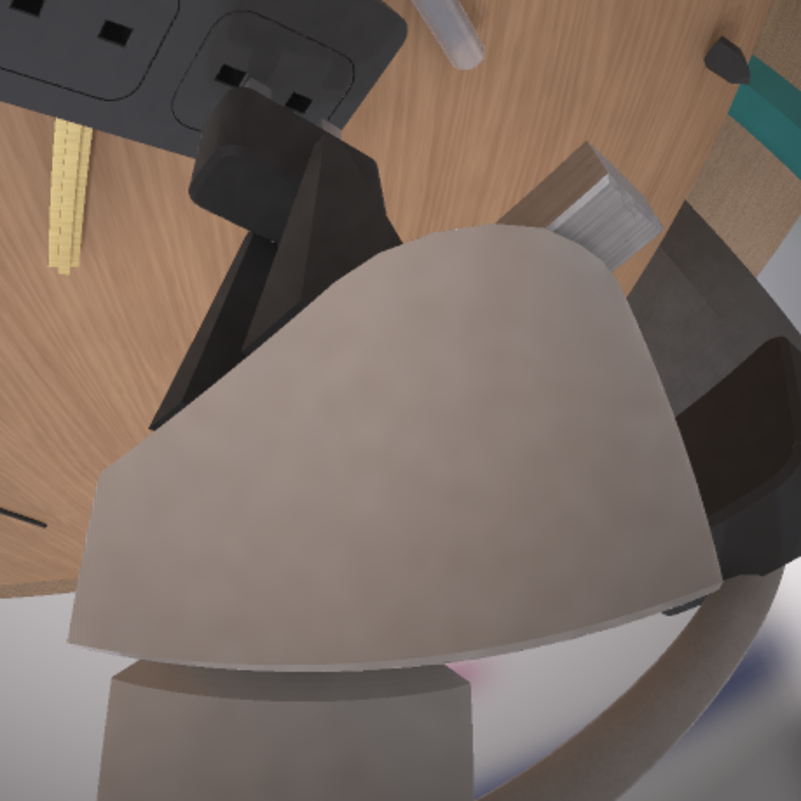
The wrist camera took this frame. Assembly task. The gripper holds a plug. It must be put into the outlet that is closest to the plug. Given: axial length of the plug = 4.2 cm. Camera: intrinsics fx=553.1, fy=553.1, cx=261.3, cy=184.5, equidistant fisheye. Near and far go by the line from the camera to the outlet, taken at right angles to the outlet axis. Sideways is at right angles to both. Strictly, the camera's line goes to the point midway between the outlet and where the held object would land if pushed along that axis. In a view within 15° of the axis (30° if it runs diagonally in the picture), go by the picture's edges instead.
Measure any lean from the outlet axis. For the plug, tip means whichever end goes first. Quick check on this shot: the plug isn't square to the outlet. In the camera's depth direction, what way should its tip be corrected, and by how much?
Toward the camera, 10°

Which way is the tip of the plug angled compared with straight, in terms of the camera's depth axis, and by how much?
Away from the camera, 10°

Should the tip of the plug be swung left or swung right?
It should be swung left.

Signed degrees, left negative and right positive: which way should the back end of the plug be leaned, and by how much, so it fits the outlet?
+16°

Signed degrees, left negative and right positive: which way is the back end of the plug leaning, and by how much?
-16°

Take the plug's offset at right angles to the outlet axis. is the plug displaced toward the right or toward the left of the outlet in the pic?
toward the right

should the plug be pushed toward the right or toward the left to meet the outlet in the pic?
toward the left

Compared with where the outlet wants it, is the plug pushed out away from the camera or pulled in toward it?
Pushed out
